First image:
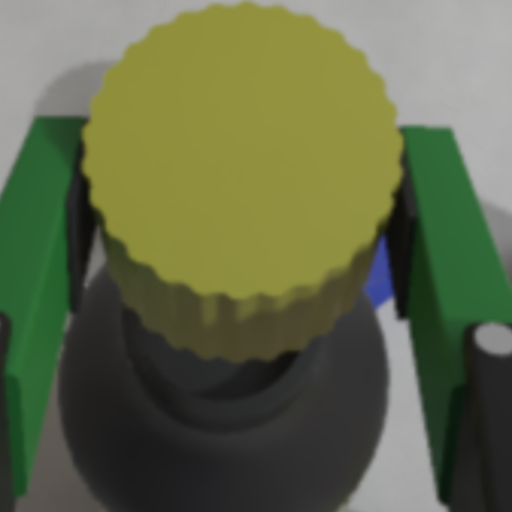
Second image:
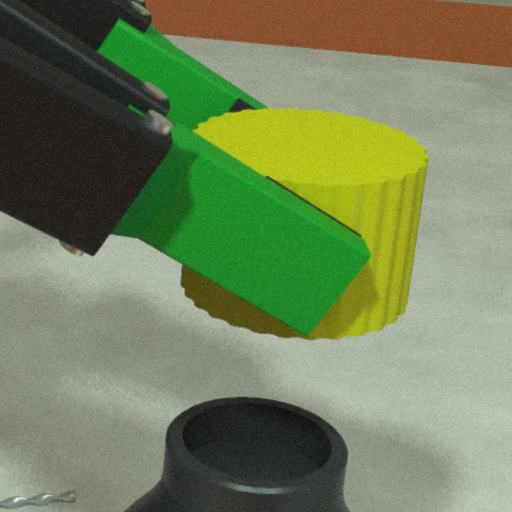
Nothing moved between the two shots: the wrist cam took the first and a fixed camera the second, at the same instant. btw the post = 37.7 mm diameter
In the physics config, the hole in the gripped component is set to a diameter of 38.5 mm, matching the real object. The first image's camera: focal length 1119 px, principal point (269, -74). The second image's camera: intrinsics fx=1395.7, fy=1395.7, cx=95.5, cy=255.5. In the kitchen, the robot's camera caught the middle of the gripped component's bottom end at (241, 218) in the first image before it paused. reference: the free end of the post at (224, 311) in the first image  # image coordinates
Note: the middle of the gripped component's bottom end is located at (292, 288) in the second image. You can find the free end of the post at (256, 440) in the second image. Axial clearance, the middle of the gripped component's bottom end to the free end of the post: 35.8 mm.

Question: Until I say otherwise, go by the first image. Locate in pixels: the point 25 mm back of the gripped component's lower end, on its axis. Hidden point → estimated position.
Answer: (243, 152)

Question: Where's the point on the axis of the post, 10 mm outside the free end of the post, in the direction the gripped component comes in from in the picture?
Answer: (224, 293)

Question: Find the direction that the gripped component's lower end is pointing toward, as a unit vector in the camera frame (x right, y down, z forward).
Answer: [-0.03, 0.58, 0.81]

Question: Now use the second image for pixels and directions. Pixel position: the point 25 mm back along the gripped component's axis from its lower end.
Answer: (306, 168)

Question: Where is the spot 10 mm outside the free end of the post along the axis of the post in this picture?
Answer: (261, 397)

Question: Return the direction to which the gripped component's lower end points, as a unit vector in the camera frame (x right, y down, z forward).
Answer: [-0.04, 0.92, 0.40]

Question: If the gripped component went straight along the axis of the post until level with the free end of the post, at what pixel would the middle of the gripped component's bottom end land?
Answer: (275, 446)

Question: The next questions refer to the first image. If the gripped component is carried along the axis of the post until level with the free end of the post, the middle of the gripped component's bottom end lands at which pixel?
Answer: (238, 291)

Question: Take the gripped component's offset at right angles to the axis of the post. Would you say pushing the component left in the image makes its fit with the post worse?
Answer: No

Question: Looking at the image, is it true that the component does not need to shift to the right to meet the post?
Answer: Yes

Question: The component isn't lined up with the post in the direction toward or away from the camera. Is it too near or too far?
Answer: Too far
